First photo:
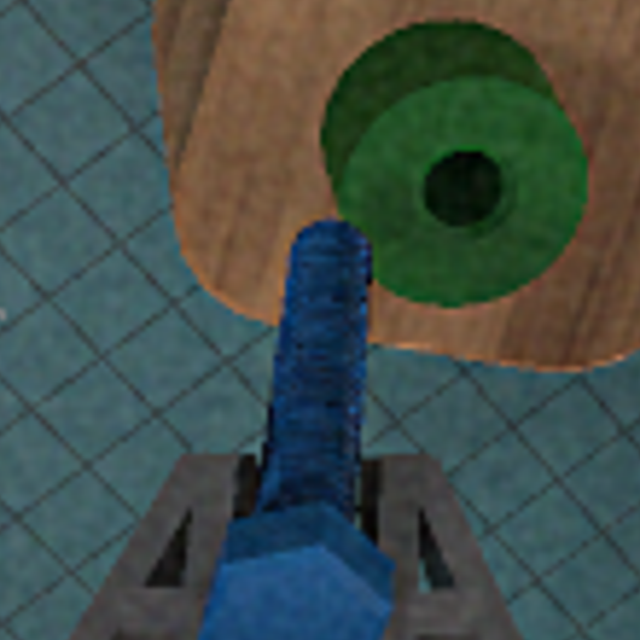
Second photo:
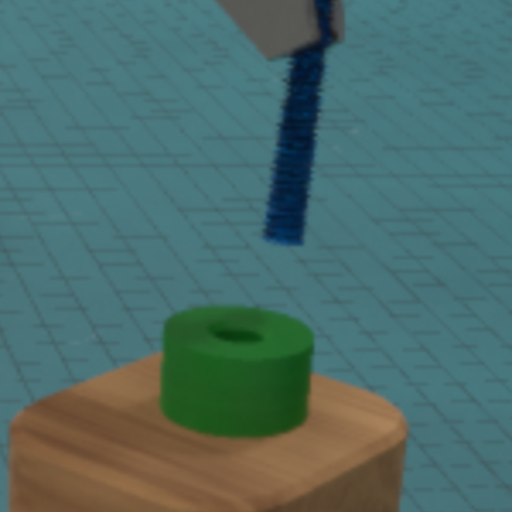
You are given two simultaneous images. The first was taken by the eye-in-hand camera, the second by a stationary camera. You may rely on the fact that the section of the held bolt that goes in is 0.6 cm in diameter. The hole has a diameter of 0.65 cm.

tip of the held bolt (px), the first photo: (331, 253)
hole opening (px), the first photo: (465, 194)
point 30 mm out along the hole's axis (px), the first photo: (559, 428)
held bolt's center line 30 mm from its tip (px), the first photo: (303, 529)
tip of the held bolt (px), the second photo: (282, 242)
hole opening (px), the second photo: (239, 331)
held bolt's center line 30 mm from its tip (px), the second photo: (314, 10)
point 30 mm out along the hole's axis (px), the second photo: (255, 101)
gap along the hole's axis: 9.0 mm
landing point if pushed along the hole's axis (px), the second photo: (277, 306)
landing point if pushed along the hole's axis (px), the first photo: (315, 192)
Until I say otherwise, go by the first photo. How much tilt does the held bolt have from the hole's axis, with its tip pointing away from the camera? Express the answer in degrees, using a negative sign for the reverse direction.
3
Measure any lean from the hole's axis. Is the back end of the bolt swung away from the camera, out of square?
No
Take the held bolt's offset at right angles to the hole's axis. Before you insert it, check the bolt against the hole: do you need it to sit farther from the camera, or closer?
Farther
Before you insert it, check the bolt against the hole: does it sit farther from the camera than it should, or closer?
Closer
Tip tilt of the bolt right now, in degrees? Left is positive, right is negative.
-10°
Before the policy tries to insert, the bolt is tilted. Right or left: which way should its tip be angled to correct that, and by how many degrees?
Left, 10 degrees
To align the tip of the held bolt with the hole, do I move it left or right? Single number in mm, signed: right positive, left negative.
10.7
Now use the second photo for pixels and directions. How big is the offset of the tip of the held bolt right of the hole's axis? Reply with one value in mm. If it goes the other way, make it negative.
4.8
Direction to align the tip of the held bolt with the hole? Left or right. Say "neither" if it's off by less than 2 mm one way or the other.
left
